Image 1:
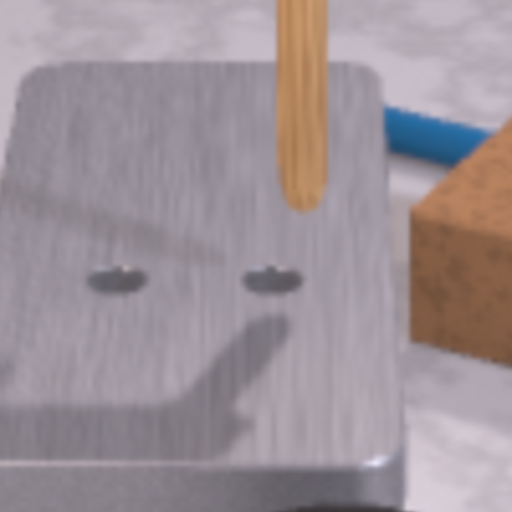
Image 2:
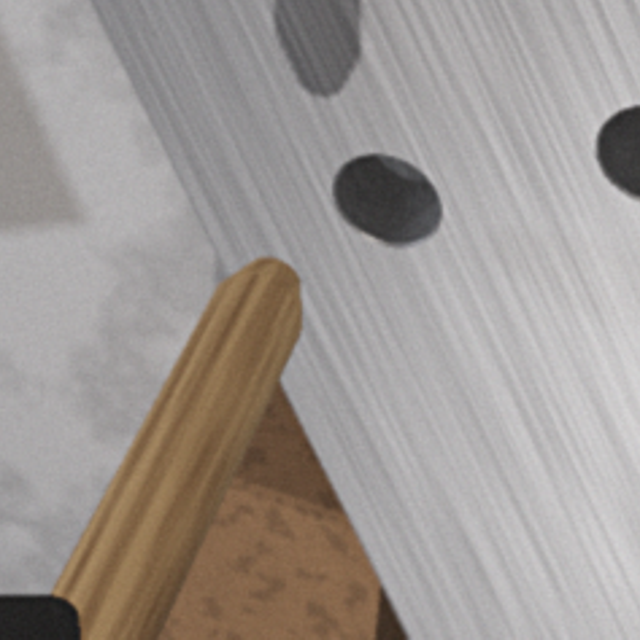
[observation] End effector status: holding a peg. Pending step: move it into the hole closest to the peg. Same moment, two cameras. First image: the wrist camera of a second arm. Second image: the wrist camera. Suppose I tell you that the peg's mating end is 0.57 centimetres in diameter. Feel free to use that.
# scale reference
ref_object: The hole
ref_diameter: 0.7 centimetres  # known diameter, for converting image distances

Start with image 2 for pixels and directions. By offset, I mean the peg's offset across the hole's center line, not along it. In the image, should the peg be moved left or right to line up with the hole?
Right
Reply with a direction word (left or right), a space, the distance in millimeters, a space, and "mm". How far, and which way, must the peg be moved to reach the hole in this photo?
right 4 mm
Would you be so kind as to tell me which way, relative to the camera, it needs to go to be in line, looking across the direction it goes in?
Toward the camera
